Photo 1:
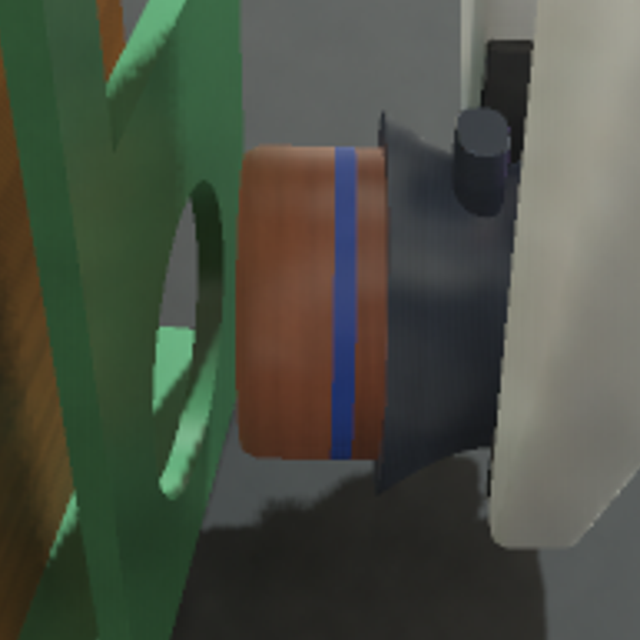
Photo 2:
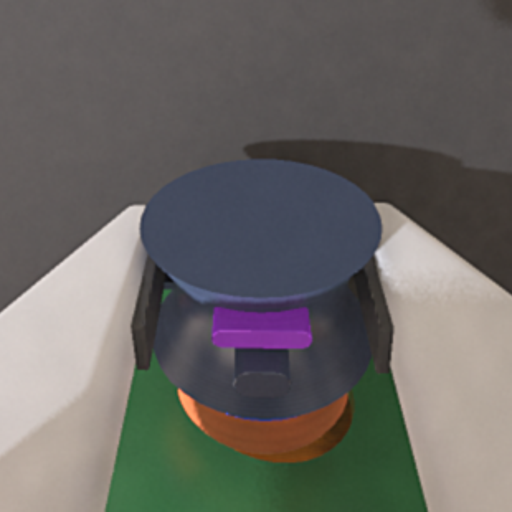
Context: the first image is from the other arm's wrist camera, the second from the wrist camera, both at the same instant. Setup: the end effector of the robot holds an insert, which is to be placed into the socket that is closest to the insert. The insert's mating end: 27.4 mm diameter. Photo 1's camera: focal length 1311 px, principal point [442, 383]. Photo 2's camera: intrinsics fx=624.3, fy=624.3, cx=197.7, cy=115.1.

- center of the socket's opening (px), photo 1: [192, 340]
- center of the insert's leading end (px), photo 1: [244, 302]
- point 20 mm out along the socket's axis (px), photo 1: [416, 364]
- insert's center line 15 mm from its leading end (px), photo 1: [414, 305]
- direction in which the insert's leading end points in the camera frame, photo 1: [-1.00, -0.01, -0.09]
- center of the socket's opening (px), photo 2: [270, 386]
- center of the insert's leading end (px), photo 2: [262, 381]
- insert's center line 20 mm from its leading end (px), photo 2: [259, 283]
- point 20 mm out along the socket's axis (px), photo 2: [286, 294]
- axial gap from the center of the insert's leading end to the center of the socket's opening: 4.4 mm
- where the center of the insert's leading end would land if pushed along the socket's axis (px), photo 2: [258, 400]
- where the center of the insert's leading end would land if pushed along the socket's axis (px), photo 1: [195, 297]
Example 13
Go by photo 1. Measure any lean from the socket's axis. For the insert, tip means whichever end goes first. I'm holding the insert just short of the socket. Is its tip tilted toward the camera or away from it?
Toward the camera.
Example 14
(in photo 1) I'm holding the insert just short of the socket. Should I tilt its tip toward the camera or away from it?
Away from the camera.
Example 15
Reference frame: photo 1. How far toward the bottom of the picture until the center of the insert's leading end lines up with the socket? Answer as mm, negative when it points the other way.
3.8
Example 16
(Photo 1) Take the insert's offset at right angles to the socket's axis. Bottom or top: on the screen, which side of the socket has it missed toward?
top
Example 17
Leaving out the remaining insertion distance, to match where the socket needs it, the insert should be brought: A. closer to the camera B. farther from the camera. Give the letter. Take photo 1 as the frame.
B
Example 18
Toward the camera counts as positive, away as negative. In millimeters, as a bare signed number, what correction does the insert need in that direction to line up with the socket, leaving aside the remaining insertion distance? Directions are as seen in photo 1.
-0.6
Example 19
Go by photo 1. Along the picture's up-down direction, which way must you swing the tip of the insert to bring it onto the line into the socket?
Upward
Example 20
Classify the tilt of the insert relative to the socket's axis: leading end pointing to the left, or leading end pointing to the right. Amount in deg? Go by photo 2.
8° right
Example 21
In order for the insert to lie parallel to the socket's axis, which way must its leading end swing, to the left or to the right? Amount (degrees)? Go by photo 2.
8° left
